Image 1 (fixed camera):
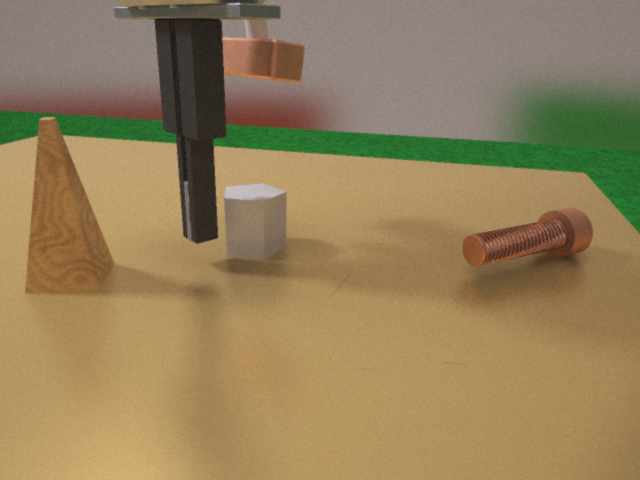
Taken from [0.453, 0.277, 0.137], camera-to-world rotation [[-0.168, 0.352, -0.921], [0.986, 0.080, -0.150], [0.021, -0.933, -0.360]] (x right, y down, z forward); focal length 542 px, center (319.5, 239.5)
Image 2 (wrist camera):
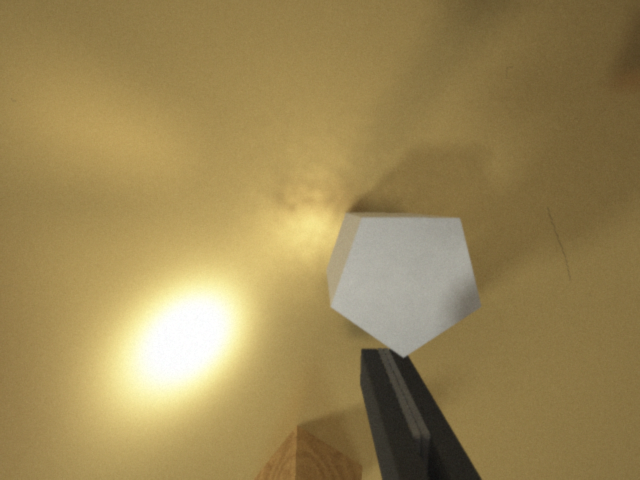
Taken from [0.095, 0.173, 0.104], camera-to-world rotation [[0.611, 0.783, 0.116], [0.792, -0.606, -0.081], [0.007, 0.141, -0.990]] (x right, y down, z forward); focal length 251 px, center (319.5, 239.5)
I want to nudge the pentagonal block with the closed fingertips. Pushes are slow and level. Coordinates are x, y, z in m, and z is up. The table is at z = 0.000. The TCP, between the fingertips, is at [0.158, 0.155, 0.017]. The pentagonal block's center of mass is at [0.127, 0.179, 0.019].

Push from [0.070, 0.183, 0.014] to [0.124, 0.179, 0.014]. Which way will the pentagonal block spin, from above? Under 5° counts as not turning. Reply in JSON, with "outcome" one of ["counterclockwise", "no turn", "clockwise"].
{"outcome": "no turn"}
